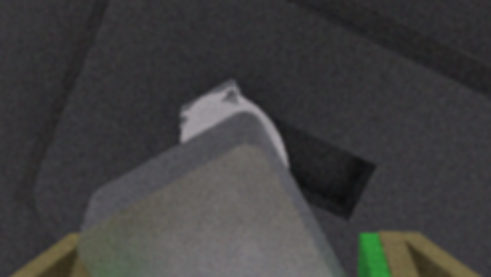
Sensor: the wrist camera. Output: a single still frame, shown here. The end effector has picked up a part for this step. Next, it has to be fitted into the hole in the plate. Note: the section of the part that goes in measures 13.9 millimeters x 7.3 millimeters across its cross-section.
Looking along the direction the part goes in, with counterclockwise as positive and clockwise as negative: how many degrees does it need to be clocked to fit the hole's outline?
36°
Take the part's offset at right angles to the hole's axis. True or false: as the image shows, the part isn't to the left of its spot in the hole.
False
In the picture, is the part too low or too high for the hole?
It's too high in the picture.
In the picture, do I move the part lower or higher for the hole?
Move it lower in the picture.
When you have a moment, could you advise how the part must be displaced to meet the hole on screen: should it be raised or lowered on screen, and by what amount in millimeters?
Lowered, 4.6 mm
